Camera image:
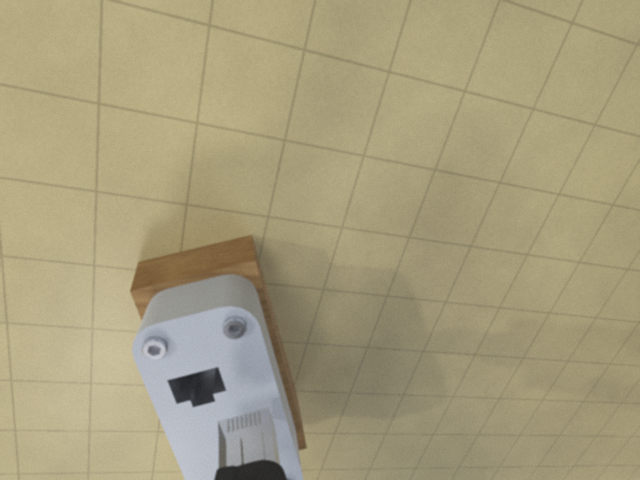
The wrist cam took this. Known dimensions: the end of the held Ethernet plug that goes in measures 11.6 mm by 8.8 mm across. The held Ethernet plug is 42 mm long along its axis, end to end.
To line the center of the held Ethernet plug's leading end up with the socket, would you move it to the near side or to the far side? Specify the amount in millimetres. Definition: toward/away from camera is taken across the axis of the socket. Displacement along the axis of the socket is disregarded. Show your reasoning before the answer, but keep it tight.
Leading end at [247, 422], socket at [197, 385]
Gap along the axis ≈ 8.5 mm
Pushed straight in, it lands at [246, 398]
Its miss has a component of 13.4 px to the far side
Scale that way ≈ 3.44 px/mm
Offset = 13.4 / 3.44 = 3.9 mm
So: 3.9 mm to the near side
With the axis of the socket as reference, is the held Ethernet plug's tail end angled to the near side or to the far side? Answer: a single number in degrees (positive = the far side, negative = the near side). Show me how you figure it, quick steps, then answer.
Leading end at [247, 422]
10 mm back along its center line: [249, 461]
If it were straight, that would be at [247, 456]
The difference has a component of 5.6 px to the far side
At about 3.75 px/mm, that's 5.6 / 3.75 = 1.5 mm
Its tail end leans asin(1.5 / 10) = 9° that way, so its leading end points to the near side
So: +9
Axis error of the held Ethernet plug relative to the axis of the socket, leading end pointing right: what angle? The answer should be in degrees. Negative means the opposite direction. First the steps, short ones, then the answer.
Leading end at [247, 422]
10 mm back along its center line: [249, 461]
If it were straight, that would be at [247, 456]
The difference has a component of 2.6 px right
At about 4.81 px/mm, that's 2.6 / 4.81 = 0.5 mm
Its tail end leans asin(0.5 / 10) = 3° that way, so its leading end points left
So: -3
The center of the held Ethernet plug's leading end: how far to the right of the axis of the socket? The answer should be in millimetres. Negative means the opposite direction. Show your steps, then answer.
Leading end at [247, 422], socket at [197, 385]
Gap along the axis ≈ 8.5 mm
Pushed straight in, it lands at [246, 398]
Its miss has a component of 50.1 px right
Scale that way ≈ 4.21 px/mm
Offset = 50.1 / 4.21 = 11.9 mm
So: +11.9
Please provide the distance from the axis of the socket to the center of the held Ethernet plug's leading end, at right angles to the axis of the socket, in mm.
12.5
